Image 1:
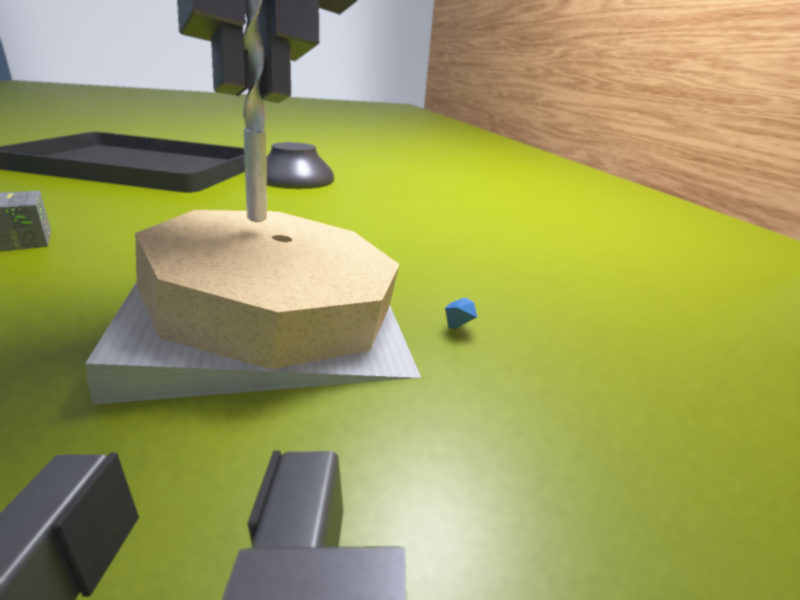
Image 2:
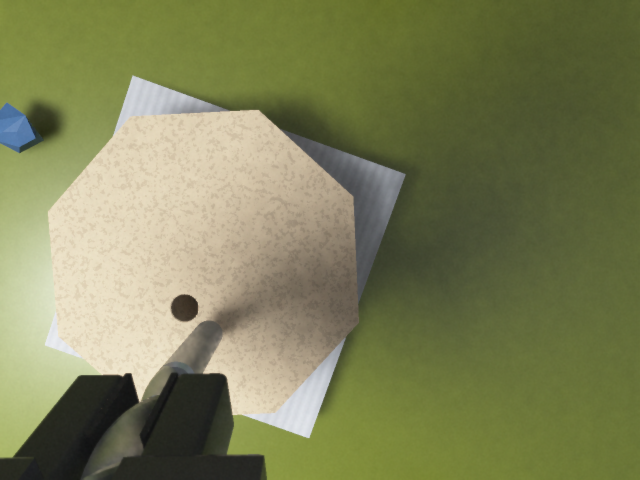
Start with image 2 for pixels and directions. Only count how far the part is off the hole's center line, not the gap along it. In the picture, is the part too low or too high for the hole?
It's too low in the picture.
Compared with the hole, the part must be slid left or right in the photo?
Left
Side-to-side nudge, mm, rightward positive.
-11.0 mm
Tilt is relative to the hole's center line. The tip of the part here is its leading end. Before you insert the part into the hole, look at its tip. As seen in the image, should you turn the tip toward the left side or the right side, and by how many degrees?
The right side, 6 degrees
